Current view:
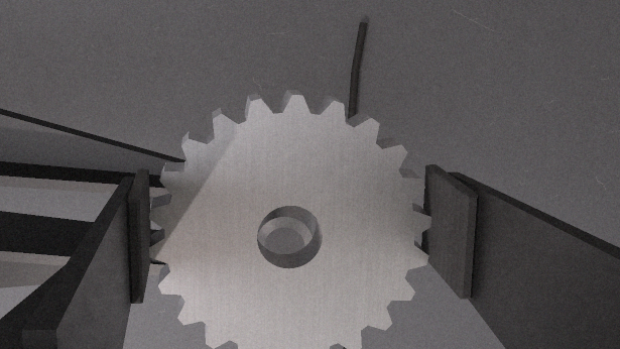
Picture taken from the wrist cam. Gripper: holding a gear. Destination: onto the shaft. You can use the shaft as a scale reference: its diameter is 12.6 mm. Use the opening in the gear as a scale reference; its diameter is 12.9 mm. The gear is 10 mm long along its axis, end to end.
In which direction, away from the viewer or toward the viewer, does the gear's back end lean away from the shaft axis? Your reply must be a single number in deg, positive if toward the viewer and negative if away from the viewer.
6

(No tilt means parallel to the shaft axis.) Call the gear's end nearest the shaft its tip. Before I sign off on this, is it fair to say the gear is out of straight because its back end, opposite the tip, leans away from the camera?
No

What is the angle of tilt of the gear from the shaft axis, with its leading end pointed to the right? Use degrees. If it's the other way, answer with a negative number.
-6

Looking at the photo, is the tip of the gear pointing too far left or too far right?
It's pointing too far left.

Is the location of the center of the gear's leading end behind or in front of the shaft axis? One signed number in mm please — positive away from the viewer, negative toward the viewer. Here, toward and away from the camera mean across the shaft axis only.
-8.1

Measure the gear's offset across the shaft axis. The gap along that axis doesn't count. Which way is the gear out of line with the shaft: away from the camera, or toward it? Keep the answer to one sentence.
It is out of line toward the camera.
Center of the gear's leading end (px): [285, 224]
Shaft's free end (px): [284, 246]
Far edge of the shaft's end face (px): [283, 264]
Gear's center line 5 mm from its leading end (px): [287, 230]
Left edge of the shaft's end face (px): [264, 245]
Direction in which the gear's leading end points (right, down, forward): [0.00, -0.25, 0.97]
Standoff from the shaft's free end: 7.8 mm
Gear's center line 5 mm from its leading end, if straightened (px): [284, 233]
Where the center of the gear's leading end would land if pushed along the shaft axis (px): [285, 211]
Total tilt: 9 deg
